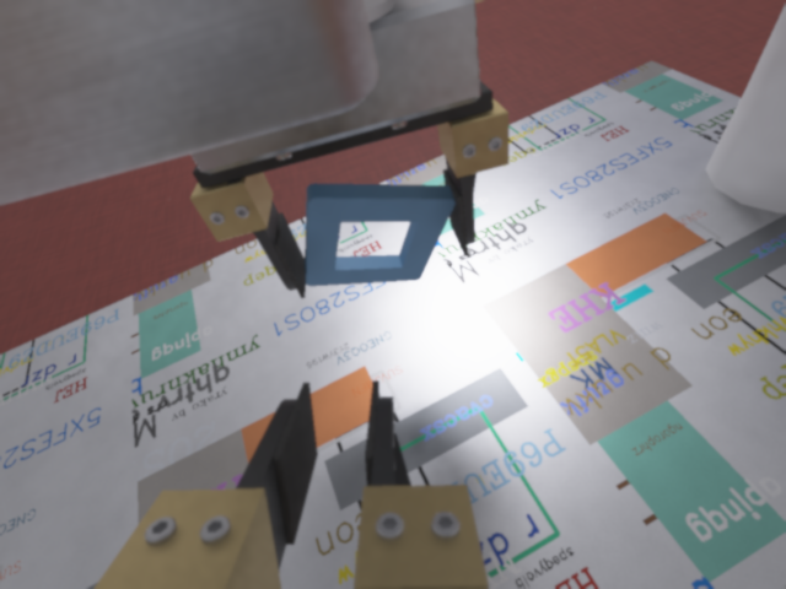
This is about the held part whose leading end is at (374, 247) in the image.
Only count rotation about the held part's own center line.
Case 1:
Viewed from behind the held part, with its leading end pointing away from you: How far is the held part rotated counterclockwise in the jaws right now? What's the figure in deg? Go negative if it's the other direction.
21
